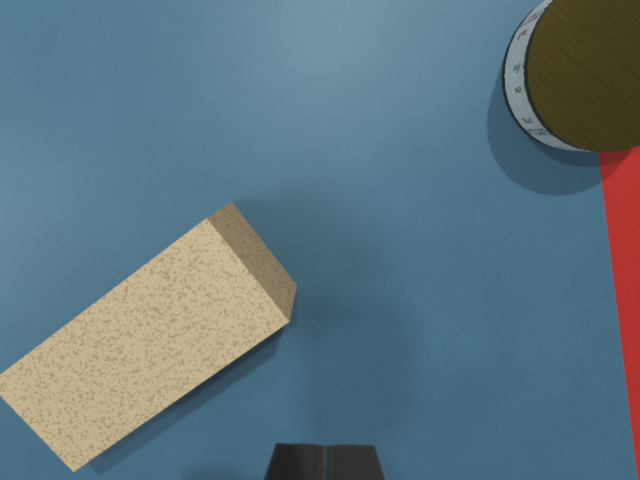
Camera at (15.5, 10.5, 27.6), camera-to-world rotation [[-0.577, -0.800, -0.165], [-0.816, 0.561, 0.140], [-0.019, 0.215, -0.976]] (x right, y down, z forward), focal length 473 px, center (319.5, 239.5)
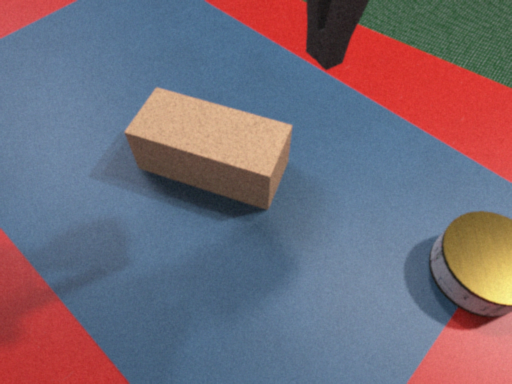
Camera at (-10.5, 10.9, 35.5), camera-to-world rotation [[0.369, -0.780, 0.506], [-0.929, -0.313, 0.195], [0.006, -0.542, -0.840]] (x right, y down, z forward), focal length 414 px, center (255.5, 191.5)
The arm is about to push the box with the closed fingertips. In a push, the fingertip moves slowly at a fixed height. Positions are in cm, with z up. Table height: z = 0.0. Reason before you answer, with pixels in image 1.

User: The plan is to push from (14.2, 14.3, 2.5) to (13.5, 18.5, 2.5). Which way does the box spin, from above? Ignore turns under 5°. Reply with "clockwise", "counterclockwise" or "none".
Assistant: Center of mass: (156, 330)
Path: (284, 197) to (231, 251)
The line of the push goes through the center of mass.
That leaves almost no lever to turn it.
Answer: none
